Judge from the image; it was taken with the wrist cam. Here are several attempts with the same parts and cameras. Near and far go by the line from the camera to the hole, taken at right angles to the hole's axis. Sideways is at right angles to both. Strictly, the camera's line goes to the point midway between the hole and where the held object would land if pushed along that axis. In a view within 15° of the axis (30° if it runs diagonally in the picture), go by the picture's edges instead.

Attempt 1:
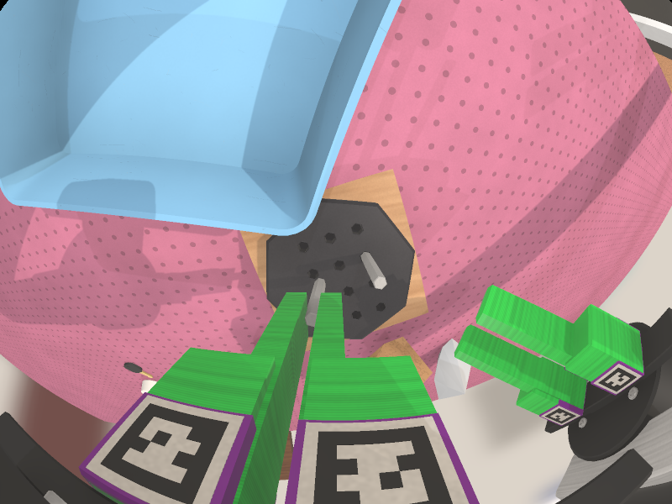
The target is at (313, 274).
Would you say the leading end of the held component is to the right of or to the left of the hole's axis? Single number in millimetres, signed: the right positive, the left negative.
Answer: +3.7
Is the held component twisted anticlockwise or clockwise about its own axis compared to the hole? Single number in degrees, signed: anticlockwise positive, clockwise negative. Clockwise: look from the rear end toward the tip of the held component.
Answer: -4.3
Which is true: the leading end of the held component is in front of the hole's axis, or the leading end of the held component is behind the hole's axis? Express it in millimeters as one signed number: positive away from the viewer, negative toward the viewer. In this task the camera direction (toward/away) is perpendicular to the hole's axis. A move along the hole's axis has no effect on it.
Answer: +1.2
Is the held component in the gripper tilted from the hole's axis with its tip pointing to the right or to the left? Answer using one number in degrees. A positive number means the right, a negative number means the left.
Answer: +2.6

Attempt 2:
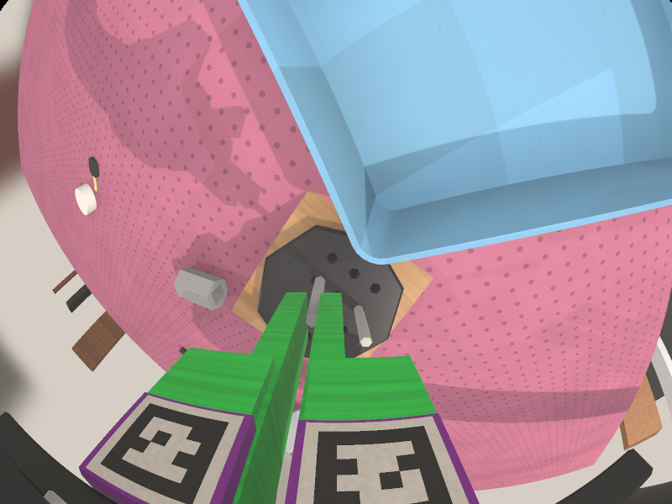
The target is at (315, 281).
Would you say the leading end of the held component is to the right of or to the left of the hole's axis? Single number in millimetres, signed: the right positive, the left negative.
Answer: +1.7
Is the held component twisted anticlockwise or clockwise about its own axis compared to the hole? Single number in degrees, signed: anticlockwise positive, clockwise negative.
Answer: +21.5
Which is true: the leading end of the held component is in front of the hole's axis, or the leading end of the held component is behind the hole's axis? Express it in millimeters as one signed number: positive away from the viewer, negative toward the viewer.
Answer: -3.6
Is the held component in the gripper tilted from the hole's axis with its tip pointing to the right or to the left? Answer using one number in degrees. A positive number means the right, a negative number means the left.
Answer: -0.7

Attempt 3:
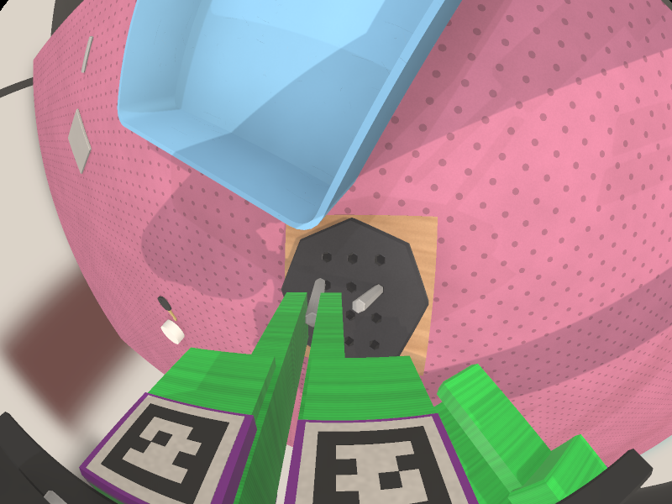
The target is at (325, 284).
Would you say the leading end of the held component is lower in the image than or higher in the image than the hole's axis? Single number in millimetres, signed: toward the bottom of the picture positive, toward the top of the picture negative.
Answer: -1.7
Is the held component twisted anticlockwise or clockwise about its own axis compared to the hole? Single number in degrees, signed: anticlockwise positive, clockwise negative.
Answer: +0.5
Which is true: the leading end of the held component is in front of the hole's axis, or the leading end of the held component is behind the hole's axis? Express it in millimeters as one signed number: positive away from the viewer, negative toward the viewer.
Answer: -3.2
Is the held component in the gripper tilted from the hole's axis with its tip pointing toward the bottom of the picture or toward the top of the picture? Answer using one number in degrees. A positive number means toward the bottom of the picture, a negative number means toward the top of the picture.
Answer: -14.3

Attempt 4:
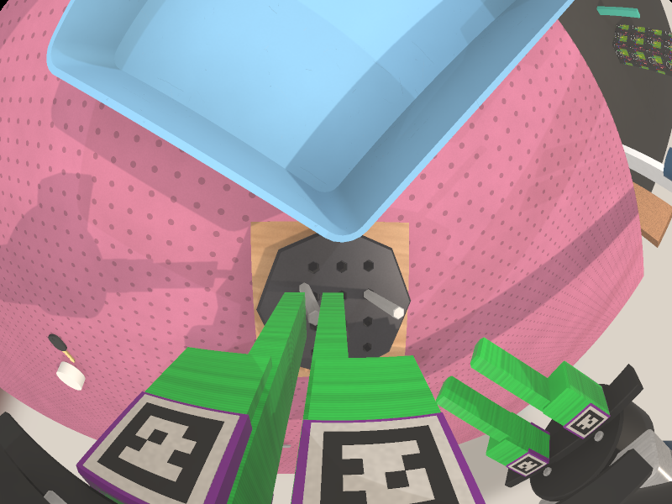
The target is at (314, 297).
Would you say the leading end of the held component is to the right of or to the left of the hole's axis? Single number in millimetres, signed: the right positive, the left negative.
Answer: -4.7
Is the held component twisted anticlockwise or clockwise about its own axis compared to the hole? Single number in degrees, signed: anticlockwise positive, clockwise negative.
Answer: 0.0
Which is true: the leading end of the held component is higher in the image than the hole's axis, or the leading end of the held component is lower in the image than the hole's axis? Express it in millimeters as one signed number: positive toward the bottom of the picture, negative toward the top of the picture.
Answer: -5.0
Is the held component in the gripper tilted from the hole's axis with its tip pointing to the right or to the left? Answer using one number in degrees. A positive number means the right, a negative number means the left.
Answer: 0.0

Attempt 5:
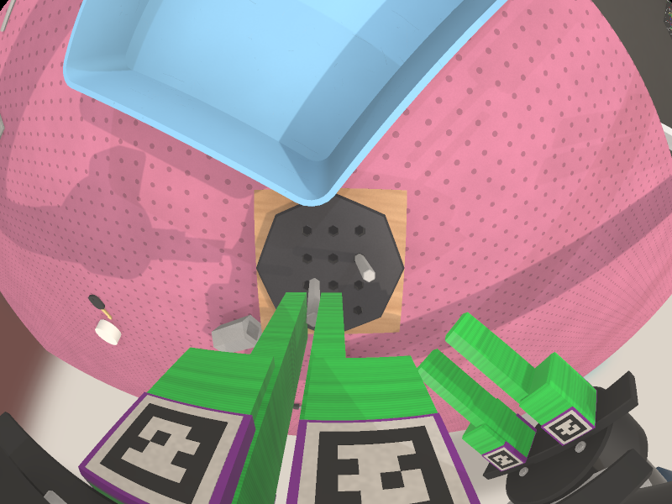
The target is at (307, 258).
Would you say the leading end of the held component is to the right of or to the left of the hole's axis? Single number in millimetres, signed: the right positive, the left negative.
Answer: +4.5
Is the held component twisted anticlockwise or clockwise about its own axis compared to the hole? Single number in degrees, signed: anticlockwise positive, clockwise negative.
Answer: -5.0
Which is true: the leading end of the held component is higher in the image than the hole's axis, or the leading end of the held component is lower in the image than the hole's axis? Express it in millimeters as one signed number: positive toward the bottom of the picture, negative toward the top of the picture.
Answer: +8.4
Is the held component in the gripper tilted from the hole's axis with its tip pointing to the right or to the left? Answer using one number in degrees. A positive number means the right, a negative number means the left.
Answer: -3.2
